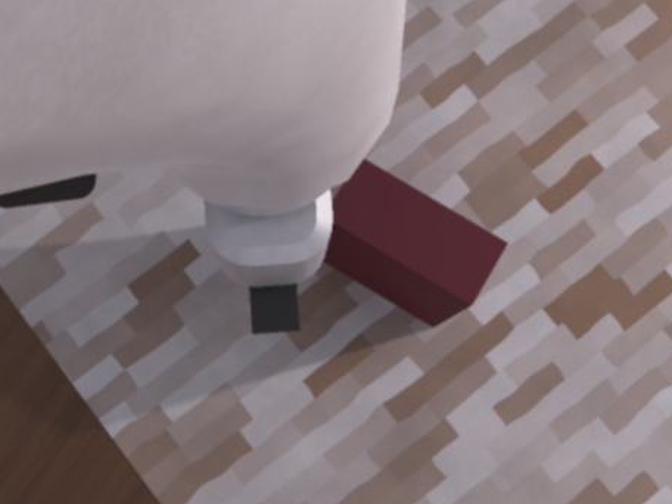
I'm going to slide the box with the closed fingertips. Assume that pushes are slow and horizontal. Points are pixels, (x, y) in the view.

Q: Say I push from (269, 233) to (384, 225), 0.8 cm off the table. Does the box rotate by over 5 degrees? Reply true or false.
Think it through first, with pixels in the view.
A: In the view, it goes mostly right.
The center of mass is at (400, 250). Projected to the push's height, it's at (390, 264).
The push's line passes above the center of mass.
Pushing right, above the center of mass, turns it clockwise.
Answer: true
